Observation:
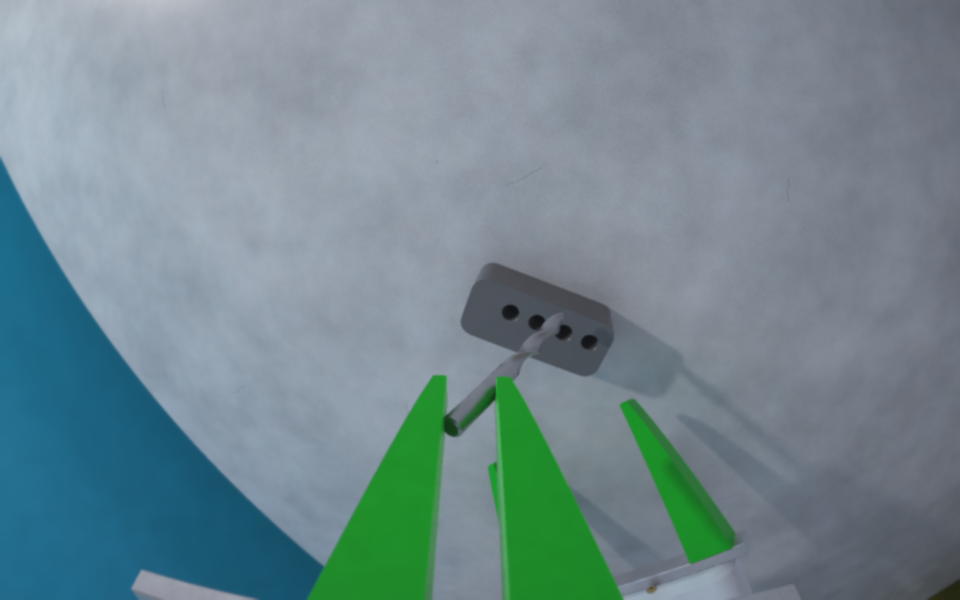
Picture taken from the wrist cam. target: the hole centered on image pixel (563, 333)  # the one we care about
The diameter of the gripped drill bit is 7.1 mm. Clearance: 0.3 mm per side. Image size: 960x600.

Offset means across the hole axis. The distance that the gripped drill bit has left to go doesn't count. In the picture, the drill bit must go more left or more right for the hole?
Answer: More right
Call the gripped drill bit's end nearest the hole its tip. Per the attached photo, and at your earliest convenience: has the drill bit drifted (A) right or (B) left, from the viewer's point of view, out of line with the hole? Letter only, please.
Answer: B
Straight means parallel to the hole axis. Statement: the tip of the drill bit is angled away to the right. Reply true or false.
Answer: true
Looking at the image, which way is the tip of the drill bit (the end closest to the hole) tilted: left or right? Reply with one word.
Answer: right
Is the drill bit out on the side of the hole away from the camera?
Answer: No
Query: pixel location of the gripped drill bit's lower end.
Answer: [559, 319]
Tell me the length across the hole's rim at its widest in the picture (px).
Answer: 17 px
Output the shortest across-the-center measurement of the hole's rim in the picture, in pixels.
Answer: 15 px
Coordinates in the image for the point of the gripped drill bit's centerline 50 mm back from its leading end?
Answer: [500, 379]
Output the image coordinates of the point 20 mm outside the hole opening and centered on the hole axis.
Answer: [562, 356]
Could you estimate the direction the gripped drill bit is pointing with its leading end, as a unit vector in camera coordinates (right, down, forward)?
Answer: [0.51, -0.35, 0.79]
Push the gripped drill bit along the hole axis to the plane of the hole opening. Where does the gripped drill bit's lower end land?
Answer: [559, 309]
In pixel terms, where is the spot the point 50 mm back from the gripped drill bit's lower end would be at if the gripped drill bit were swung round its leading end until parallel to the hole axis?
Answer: [554, 389]
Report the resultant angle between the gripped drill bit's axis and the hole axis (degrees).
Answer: 20.8 degrees
